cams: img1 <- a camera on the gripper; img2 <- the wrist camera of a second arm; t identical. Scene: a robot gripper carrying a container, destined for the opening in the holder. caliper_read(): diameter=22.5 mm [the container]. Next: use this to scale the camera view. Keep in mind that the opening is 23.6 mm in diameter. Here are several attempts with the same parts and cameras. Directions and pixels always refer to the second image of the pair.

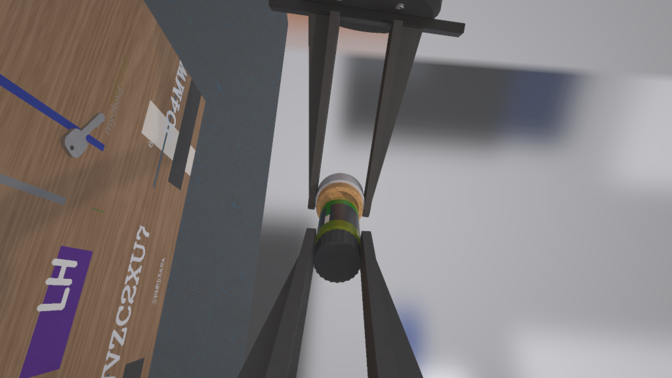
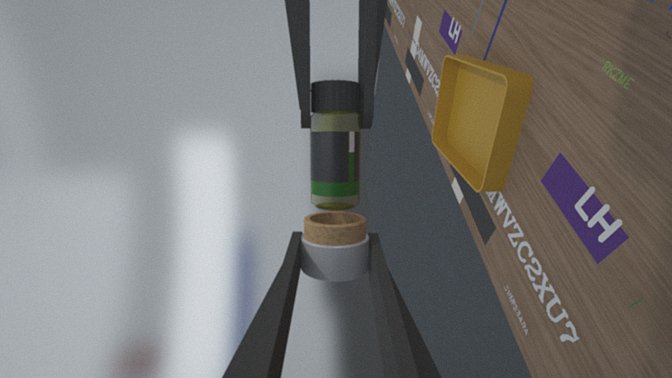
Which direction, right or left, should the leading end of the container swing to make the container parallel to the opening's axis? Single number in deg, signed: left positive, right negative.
0

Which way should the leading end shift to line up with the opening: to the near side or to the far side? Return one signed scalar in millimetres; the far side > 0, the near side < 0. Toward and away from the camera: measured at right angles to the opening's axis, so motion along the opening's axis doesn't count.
0.0

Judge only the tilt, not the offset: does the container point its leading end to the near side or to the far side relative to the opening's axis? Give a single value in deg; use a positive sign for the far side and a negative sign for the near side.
0
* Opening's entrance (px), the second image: (335, 218)
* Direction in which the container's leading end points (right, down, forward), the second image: [0.00, 0.99, 0.16]

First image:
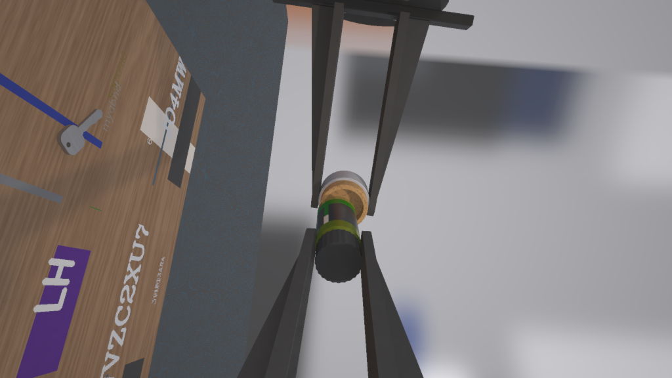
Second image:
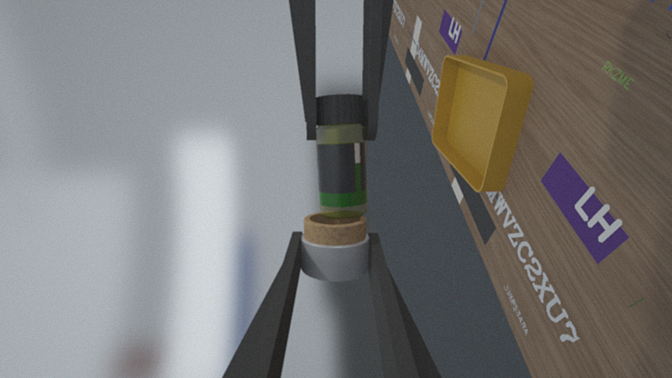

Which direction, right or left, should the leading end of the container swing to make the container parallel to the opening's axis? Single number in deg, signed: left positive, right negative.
3

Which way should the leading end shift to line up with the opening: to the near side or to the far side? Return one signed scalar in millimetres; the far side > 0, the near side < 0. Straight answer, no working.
-3.4

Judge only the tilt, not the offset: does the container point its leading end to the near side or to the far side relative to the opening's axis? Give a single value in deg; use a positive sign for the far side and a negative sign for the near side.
0
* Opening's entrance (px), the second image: (335, 218)
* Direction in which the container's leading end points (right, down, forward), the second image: [0.04, 0.99, 0.16]

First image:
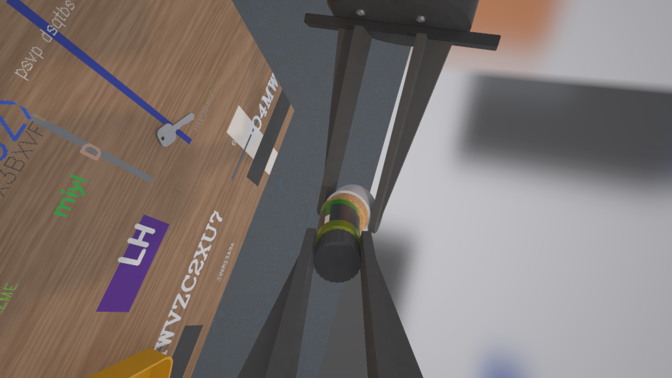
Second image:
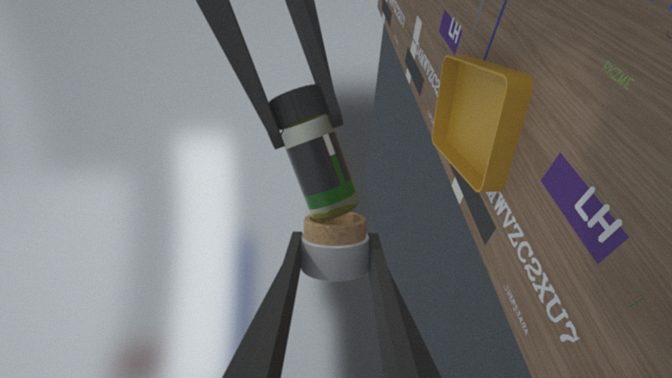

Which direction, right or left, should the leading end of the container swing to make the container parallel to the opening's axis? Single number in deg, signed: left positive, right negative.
20

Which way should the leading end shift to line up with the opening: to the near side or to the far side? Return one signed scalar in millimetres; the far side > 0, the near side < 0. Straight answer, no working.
5.7

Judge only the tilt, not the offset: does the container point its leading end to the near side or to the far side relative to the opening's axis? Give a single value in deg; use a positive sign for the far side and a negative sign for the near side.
0
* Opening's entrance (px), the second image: (335, 218)
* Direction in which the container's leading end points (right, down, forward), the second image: [0.34, 0.93, 0.15]

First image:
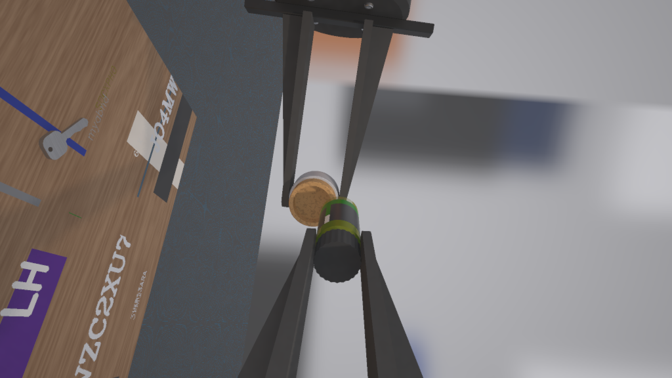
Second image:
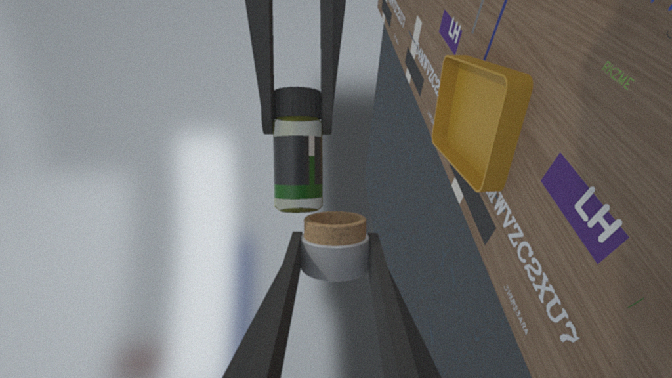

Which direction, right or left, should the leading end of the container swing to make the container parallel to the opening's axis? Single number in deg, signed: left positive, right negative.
0

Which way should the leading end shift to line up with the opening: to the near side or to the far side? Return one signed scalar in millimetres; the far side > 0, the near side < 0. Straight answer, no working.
-2.6

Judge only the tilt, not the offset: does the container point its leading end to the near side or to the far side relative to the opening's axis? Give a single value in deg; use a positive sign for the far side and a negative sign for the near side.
-5
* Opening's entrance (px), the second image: (335, 218)
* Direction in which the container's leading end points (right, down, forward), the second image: [0.00, 1.00, 0.08]

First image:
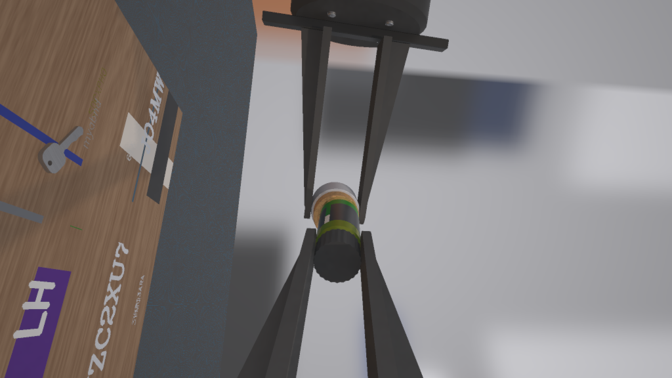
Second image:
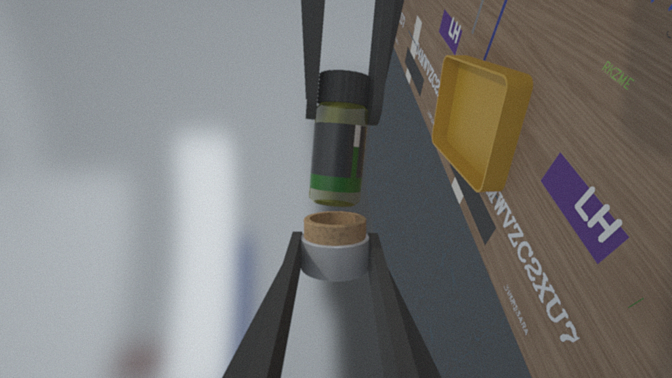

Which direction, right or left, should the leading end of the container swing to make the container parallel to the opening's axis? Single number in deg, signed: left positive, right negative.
-5

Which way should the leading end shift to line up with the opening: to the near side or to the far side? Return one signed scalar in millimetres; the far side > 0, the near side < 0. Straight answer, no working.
6.6

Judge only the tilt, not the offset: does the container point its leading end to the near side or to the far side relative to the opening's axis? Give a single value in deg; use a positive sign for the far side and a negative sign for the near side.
-2
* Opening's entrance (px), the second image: (335, 218)
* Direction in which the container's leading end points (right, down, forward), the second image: [-0.09, 0.99, 0.12]
